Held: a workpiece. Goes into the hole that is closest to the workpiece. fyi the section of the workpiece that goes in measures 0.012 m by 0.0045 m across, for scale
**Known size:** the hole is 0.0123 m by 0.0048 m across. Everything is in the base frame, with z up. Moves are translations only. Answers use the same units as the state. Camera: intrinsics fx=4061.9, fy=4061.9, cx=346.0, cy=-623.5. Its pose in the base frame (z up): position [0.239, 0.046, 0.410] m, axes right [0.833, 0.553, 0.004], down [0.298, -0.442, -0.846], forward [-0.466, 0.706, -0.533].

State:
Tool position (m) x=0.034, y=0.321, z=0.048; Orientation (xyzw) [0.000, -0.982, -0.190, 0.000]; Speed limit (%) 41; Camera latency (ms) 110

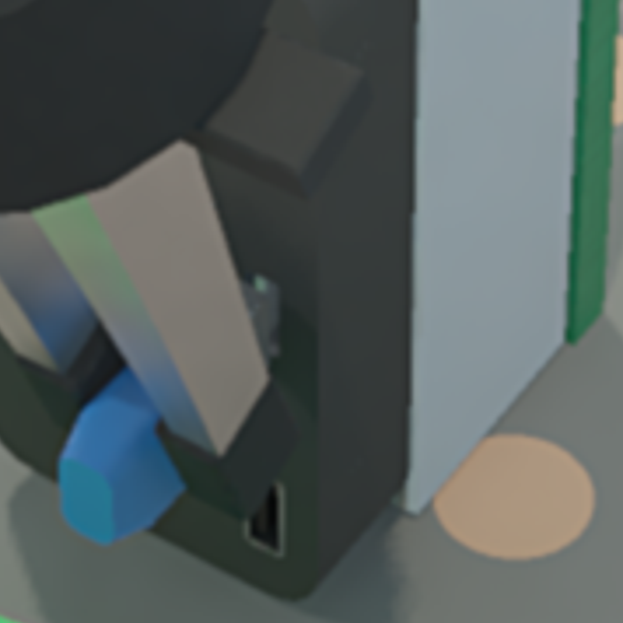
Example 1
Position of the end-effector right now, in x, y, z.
x=0.034, y=0.321, z=0.048
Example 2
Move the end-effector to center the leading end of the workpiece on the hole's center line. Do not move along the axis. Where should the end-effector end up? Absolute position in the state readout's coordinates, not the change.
x=0.034, y=0.321, z=0.048
